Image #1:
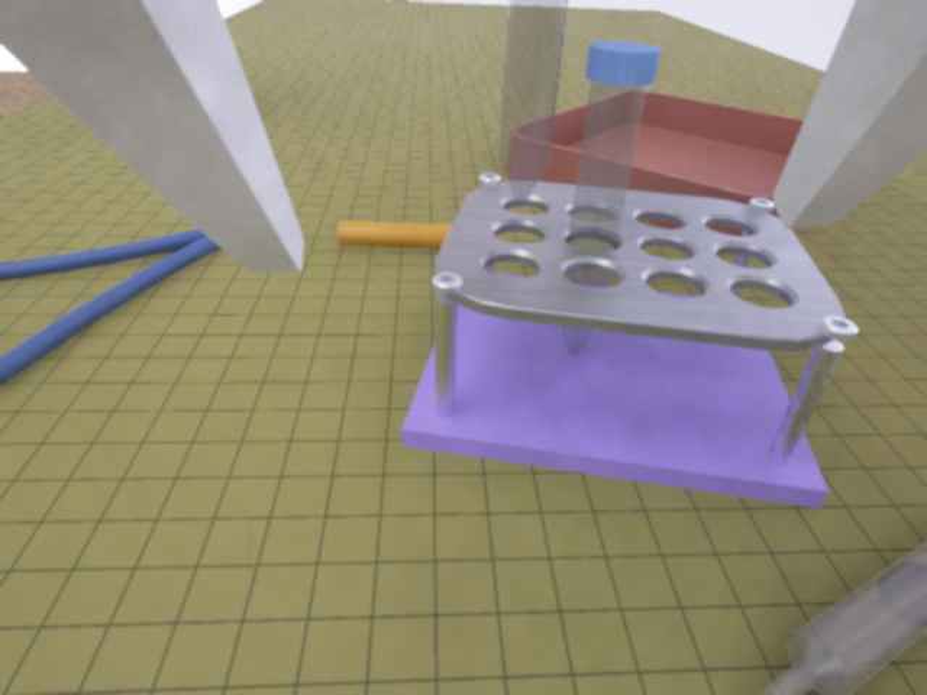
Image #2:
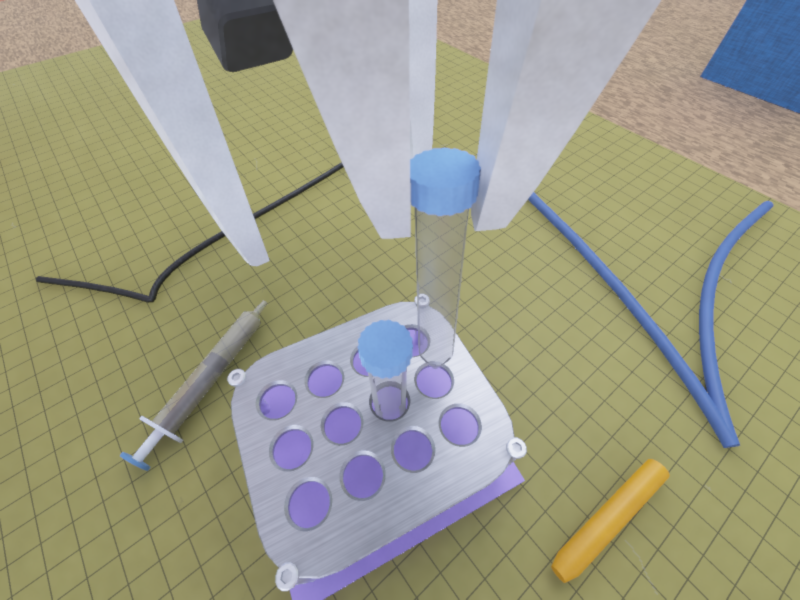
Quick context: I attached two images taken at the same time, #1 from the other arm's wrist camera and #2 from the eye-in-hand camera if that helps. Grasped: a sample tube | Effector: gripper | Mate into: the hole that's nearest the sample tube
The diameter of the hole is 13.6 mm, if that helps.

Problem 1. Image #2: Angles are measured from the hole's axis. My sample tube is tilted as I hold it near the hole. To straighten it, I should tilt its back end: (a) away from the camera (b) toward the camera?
b
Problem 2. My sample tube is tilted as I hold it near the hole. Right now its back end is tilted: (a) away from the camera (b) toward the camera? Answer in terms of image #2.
a
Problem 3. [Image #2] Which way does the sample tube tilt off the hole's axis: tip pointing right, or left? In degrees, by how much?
4 deg right
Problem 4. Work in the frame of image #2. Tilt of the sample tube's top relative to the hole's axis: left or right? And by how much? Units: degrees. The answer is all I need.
4 deg left
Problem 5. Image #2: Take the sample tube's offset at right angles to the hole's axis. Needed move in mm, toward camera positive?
1.6 mm
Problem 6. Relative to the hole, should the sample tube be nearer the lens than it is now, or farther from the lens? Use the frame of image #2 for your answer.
Nearer
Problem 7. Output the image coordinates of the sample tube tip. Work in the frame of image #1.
[520, 200]
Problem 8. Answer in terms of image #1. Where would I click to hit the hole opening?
[520, 231]
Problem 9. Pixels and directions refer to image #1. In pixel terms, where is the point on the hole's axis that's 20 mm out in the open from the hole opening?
[527, 155]
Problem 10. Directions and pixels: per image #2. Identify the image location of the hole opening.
[434, 379]
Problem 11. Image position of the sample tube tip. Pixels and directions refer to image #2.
[435, 365]
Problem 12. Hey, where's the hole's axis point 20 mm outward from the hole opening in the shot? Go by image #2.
[438, 356]
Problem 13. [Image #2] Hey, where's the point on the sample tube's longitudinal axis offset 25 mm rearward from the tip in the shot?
[436, 326]
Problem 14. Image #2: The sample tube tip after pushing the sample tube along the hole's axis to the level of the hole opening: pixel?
[433, 375]
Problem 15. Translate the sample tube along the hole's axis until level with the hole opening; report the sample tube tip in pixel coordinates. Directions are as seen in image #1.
[517, 233]
